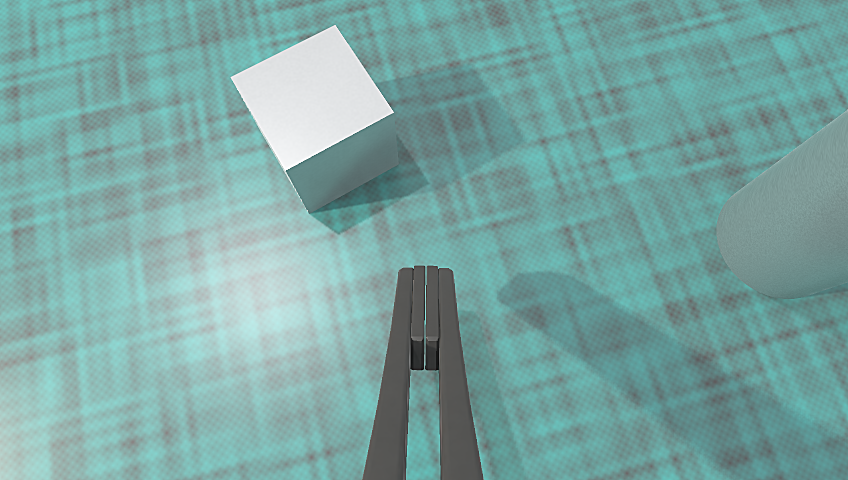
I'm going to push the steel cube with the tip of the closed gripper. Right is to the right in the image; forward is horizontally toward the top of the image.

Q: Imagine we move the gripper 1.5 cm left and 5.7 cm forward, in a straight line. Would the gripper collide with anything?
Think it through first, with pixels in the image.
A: Path of the gripper's tip: (425, 280) to (362, 39)
Height above the table: 1.9 cm to 1.9 cm
After 3.1 cm, a finger hits the steel cube at (369, 134).
Answer: Yes.
